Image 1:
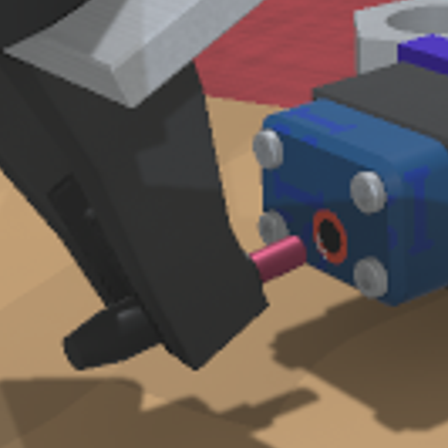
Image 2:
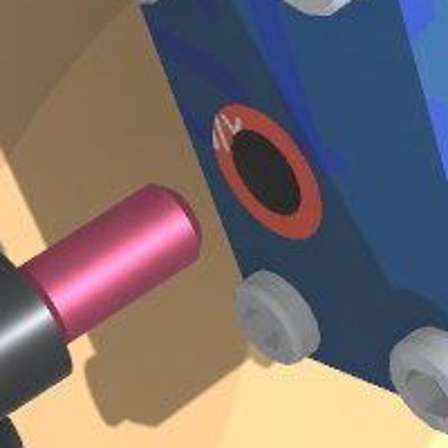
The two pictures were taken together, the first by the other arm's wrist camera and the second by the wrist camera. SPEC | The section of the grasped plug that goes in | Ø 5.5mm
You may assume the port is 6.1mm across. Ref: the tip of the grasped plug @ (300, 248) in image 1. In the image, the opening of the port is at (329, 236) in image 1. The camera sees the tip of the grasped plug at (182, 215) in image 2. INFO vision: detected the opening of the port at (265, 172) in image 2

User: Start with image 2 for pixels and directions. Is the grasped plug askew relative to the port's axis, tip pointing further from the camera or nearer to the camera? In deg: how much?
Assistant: 4 degrees nearer
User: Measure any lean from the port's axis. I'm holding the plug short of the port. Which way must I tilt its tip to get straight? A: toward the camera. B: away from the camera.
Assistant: B
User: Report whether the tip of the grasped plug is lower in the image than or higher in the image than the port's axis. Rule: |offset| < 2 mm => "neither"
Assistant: neither
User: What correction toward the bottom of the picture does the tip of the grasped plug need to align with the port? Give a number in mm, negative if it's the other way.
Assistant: +0.8
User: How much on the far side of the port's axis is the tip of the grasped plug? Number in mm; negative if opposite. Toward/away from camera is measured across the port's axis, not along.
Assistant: +0.2
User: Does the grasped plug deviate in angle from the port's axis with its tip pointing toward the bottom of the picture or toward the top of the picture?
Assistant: down
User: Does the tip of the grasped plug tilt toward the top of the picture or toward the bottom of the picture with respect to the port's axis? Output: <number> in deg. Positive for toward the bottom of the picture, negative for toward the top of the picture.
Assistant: +2
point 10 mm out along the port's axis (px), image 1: (281, 253)
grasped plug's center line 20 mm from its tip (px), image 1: (201, 294)
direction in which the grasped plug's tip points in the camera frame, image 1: [0.81, -0.37, 0.46]
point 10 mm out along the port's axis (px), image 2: (137, 263)
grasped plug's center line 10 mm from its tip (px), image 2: (44, 304)
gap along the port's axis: 5.9 mm
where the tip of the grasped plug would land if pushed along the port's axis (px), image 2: (257, 163)
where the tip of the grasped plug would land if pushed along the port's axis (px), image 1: (328, 238)
